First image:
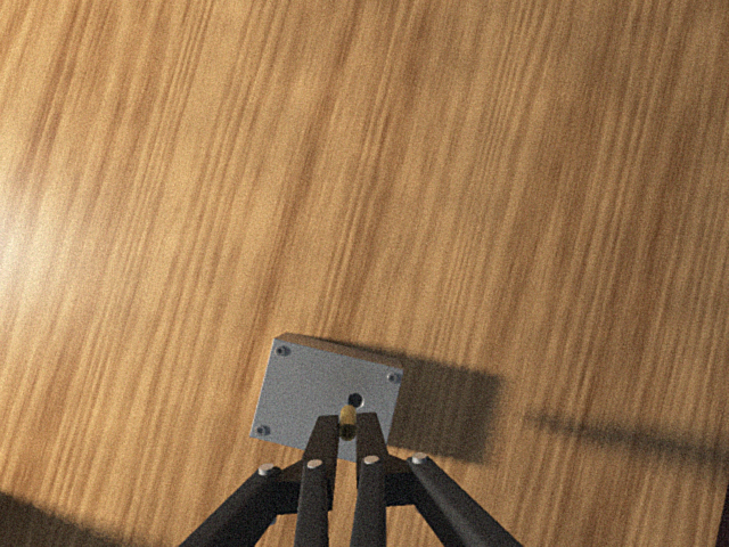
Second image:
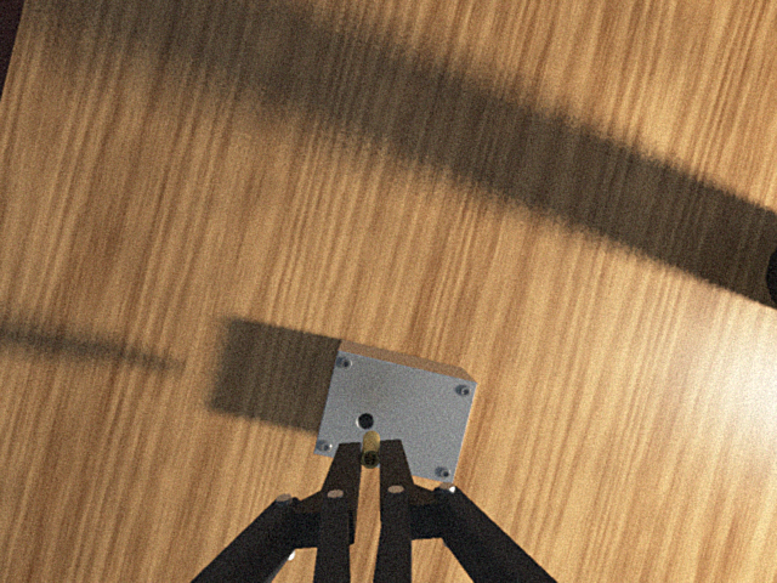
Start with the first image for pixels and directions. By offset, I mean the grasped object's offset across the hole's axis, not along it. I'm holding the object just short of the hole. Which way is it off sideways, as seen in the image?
Left.
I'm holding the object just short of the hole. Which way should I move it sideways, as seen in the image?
Right.
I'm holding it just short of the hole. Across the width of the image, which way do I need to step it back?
To the right.
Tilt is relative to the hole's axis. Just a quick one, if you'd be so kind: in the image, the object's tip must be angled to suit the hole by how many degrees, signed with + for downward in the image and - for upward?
+2°
